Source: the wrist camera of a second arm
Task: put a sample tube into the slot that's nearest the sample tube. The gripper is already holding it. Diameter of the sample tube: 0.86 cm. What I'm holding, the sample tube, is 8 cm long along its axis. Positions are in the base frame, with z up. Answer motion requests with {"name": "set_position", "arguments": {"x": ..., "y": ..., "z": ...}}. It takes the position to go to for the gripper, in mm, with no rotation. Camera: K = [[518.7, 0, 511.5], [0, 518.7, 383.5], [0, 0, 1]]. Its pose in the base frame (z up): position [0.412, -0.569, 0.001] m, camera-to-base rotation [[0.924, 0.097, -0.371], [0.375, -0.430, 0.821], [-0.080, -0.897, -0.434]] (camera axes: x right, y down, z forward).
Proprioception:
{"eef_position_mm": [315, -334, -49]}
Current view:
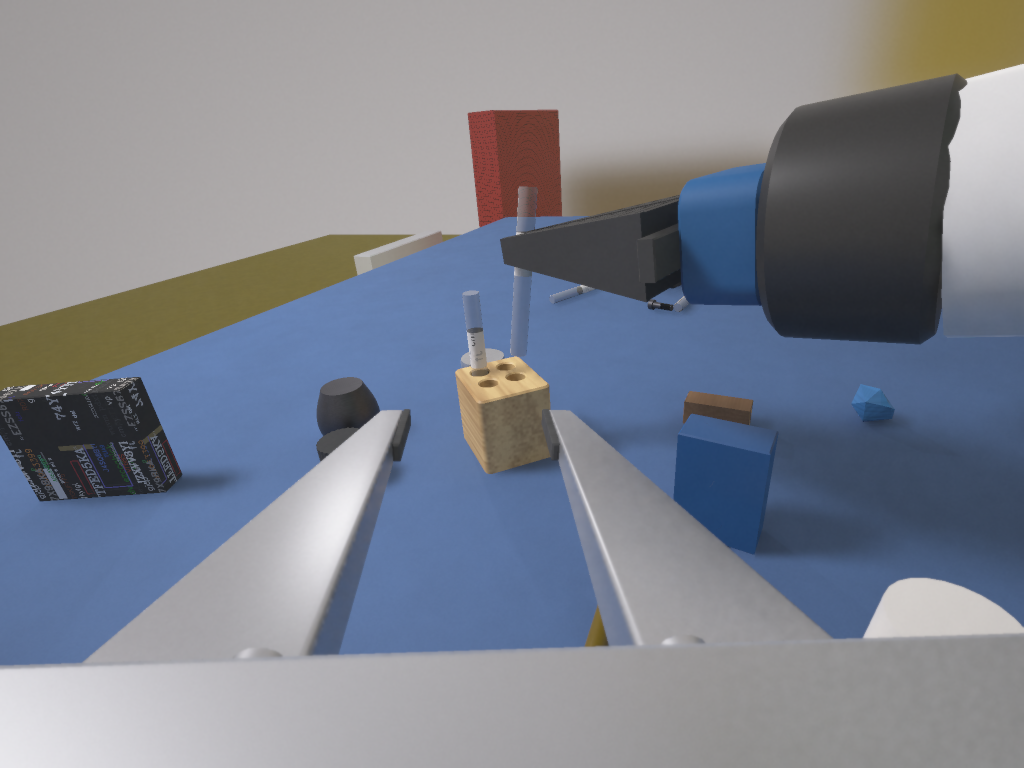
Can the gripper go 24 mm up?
{"name": "set_position", "arguments": {"x": 315, "y": -334, "z": -25}}
